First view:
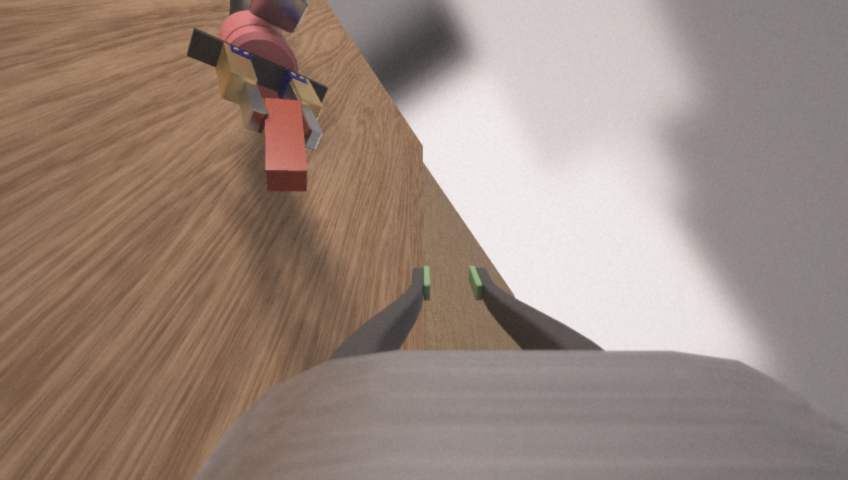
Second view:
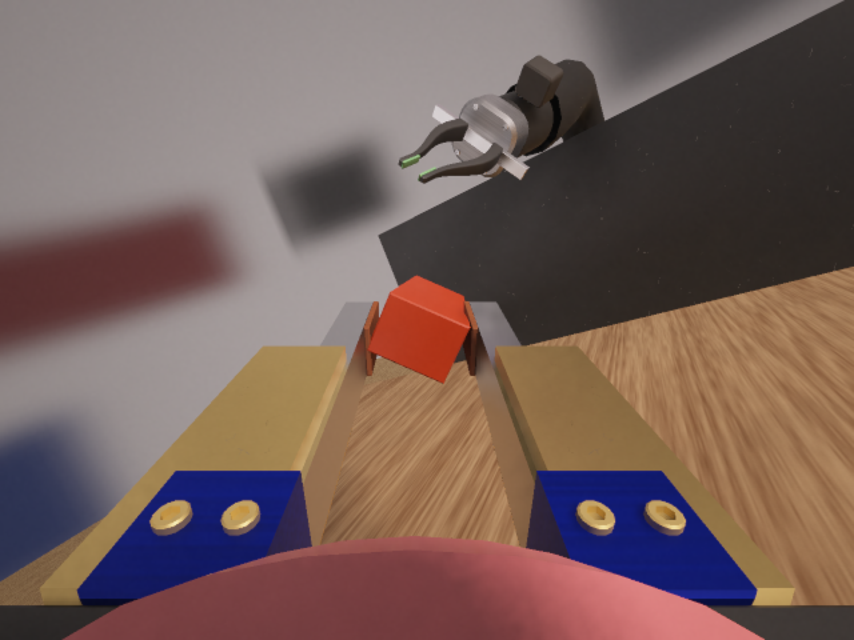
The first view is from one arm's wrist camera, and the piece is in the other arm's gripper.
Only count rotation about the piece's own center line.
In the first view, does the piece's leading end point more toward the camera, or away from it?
toward
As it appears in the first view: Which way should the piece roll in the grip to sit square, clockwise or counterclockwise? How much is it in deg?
23.2° clockwise
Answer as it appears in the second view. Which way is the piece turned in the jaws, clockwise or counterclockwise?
clockwise
